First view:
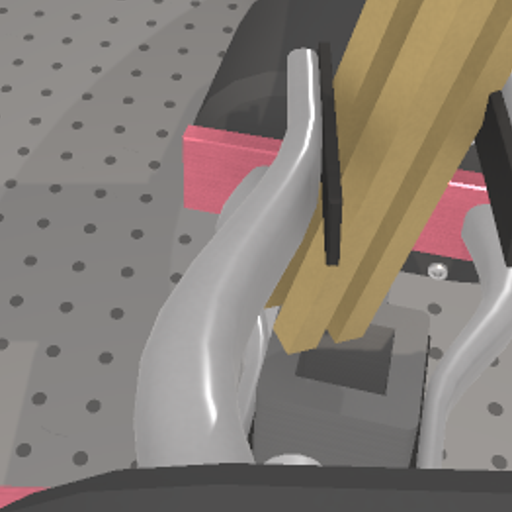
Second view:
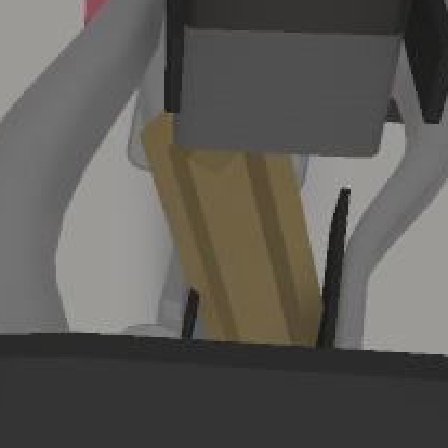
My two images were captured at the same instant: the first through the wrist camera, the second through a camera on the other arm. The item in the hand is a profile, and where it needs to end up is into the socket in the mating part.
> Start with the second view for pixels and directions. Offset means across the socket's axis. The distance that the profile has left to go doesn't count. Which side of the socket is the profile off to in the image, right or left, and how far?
Left, 7.9 mm
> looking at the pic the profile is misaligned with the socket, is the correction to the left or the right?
to the right
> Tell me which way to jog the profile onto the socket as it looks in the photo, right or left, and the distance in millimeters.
Right, 7.9 millimeters
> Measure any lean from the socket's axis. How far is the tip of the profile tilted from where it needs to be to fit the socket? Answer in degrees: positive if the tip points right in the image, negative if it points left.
-13.8°
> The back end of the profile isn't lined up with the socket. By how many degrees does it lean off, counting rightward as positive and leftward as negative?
+13.8°
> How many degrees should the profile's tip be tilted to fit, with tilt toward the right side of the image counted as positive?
13.8°
